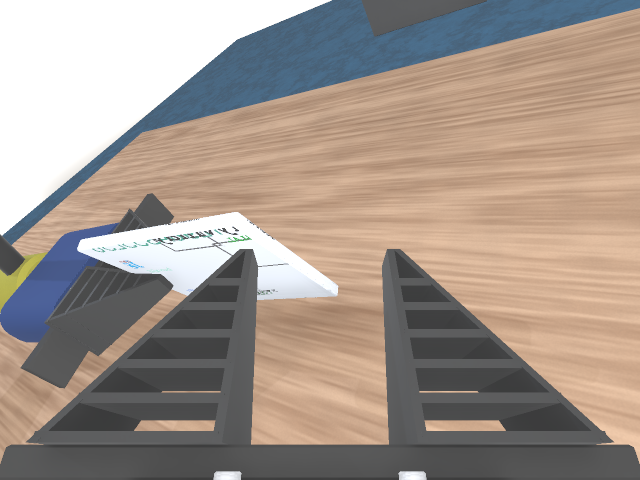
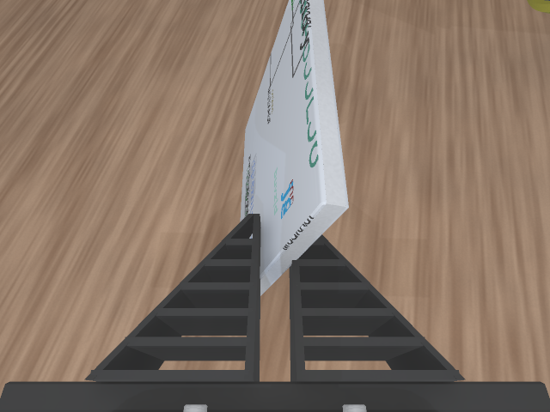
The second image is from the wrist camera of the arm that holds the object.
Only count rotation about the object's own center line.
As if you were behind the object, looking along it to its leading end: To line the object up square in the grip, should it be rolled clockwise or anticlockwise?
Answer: anticlockwise

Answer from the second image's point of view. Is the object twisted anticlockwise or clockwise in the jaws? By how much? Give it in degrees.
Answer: clockwise, 17°

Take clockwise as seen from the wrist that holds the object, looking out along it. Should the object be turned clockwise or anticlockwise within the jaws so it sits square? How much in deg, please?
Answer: anticlockwise, 17°
